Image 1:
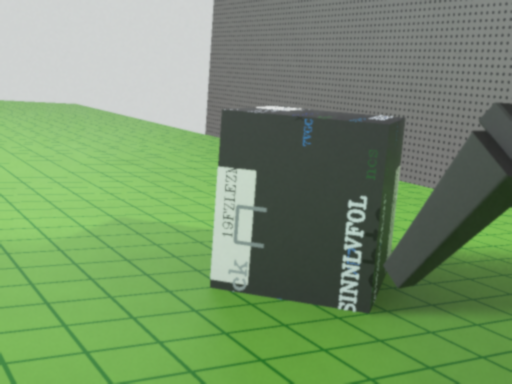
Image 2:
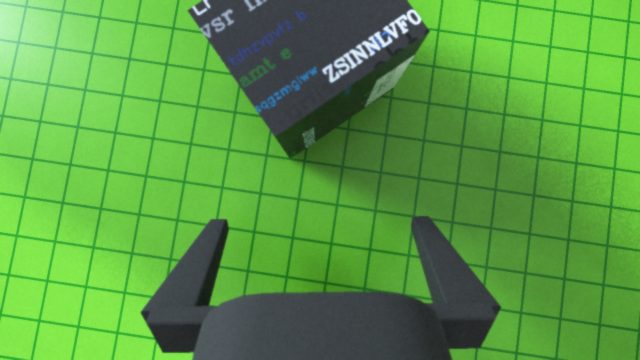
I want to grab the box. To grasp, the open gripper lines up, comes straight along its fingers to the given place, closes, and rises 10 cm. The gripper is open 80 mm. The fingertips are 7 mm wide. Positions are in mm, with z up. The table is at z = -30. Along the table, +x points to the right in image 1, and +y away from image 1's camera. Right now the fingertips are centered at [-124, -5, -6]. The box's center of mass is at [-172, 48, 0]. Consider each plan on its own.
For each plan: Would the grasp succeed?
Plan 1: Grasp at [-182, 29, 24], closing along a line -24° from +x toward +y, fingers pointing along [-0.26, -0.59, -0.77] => Yes
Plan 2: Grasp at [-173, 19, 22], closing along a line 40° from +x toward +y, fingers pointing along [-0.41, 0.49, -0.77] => No
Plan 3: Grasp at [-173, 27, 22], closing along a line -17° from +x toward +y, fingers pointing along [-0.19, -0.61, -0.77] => Yes
